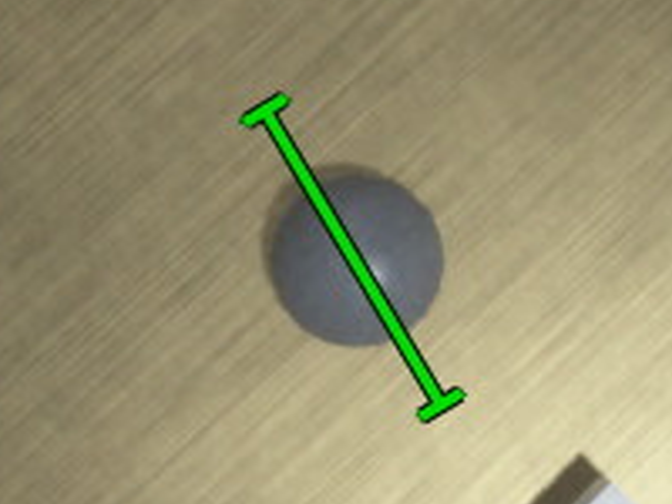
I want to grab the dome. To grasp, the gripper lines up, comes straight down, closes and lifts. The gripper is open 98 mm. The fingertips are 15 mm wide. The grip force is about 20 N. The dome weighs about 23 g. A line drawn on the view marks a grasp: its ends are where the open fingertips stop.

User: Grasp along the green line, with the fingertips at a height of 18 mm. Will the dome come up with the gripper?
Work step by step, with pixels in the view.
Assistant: Open fingertips: (265, 110) and (441, 404)
Way in: clear.
The fingers overlap it by 9 mm from their tips.
They meet a corner or a slope.
That's too steep for friction to hold.
Answer: No.
